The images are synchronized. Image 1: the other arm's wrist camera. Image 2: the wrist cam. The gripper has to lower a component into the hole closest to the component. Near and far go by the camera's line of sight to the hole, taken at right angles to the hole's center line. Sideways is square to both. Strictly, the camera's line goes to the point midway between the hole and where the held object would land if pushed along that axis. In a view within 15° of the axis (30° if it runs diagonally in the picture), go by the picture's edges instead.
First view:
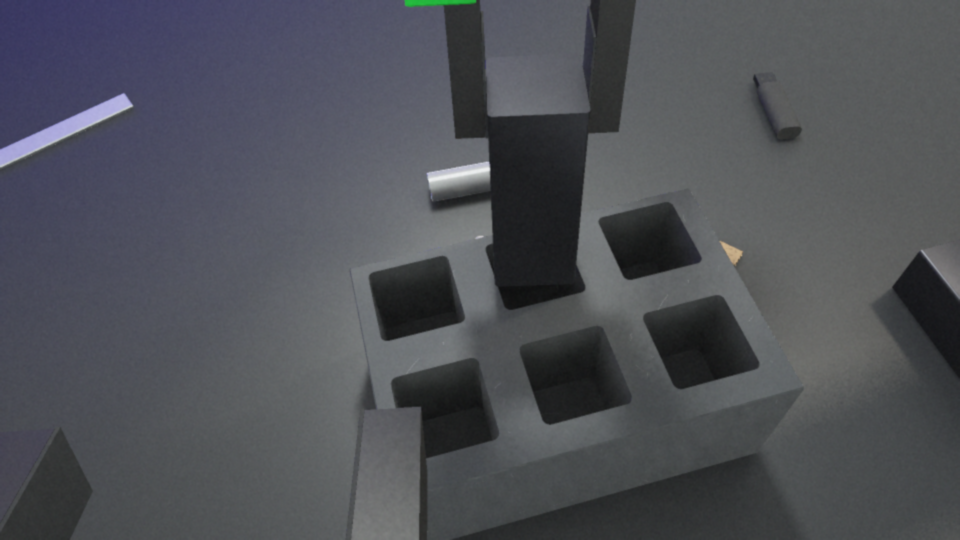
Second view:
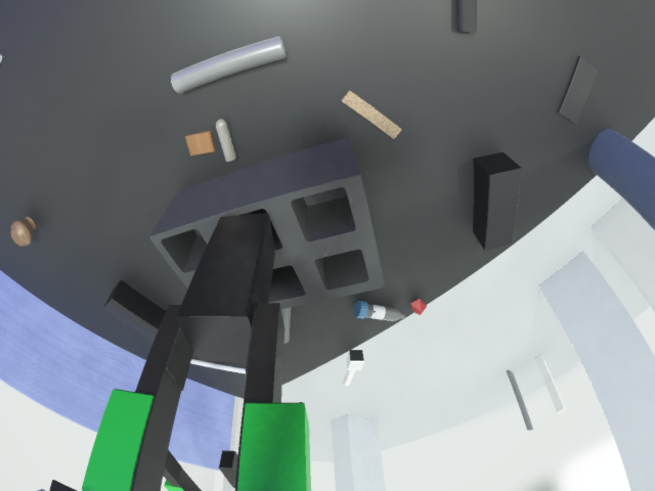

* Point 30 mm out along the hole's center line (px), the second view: (244, 265)
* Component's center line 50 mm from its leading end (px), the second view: (233, 287)
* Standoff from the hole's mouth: 5 mm
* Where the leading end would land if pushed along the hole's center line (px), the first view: (532, 262)
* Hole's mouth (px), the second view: (251, 235)
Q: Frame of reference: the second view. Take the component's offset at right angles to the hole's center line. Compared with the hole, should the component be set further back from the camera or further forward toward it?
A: Further back
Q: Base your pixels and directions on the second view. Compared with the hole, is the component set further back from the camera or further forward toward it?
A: Further forward
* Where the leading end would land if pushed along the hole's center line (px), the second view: (249, 231)
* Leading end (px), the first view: (532, 255)
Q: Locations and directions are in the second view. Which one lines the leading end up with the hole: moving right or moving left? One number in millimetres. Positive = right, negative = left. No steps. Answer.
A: 2
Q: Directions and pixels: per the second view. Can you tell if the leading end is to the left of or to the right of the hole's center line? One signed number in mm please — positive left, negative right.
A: 2
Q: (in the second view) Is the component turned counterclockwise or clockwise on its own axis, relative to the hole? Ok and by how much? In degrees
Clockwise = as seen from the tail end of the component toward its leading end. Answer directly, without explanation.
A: Clockwise, 14 degrees
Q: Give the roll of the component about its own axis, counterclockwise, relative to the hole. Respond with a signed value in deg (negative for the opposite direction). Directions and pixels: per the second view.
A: -14
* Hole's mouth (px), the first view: (534, 267)
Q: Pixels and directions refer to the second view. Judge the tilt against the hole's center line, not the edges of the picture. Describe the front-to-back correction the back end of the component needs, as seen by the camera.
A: Leaning away from the camera
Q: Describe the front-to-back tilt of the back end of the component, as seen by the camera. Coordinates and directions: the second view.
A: Leaning toward the camera
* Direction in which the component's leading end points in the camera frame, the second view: [-0.06, -0.56, 0.82]
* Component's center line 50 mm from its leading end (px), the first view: (534, 166)
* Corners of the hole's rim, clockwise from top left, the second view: (217, 221), (265, 207), (284, 248), (239, 259)
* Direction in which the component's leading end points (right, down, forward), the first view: [0.04, 0.65, 0.76]
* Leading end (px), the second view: (248, 236)
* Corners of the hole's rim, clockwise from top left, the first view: (483, 245), (560, 227), (587, 291), (505, 311)
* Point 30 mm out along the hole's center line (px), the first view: (535, 224)
